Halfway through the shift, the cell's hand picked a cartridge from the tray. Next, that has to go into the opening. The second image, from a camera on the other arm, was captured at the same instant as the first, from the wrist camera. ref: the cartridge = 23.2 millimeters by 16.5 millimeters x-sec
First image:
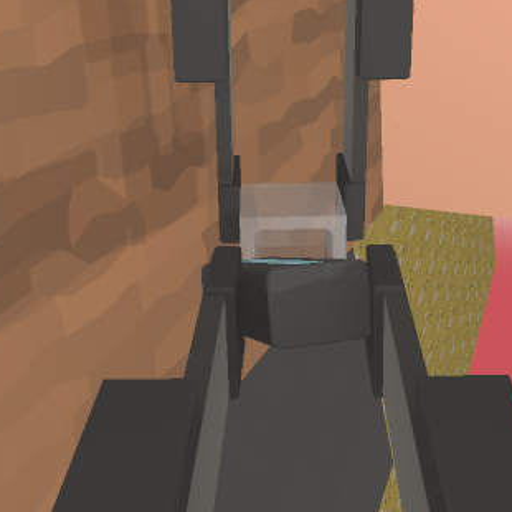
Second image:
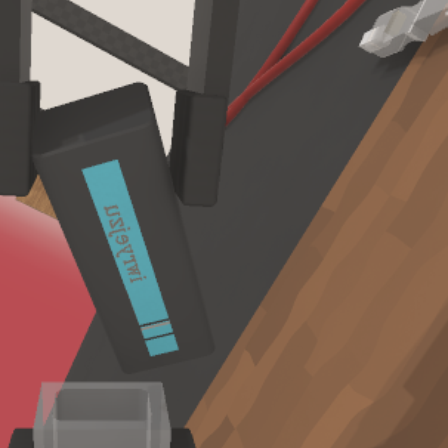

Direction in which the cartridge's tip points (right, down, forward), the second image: [0.28, 0.67, 0.69]
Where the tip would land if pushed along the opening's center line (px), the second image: (162, 400)
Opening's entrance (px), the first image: (293, 255)

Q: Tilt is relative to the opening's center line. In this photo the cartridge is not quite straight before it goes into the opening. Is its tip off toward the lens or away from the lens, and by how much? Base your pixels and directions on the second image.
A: Away from the lens, 26°
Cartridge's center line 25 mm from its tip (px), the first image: (267, 293)
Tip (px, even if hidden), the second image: (164, 340)
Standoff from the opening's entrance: 16 mm
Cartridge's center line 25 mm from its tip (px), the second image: (140, 267)
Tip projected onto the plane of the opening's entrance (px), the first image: (242, 262)

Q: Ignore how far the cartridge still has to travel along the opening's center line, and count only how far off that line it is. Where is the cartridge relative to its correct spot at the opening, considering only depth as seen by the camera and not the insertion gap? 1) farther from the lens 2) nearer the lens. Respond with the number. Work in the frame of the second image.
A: 1
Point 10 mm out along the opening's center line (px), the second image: (102, 367)
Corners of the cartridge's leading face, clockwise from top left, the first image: (202, 265), (277, 257), (281, 312), (205, 322)
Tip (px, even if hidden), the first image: (242, 289)
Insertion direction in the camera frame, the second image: [0.00, 0.94, 0.35]
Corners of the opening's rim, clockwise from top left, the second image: (56, 388), (147, 388), (152, 420), (51, 420)

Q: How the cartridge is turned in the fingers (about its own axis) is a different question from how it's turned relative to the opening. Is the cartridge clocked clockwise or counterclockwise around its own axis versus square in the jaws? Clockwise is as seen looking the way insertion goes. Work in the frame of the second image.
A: Counterclockwise
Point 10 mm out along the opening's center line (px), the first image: (295, 270)
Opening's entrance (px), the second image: (102, 404)
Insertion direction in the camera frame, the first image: [-0.05, -0.26, 0.97]

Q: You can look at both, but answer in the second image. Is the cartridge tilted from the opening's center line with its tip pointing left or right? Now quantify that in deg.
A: 15° right

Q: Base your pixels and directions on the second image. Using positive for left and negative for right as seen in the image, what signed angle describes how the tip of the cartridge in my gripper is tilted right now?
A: -15°

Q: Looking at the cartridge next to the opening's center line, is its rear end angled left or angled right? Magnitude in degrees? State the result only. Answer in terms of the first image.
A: 17° right

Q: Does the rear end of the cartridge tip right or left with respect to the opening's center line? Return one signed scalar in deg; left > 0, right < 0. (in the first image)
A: -17
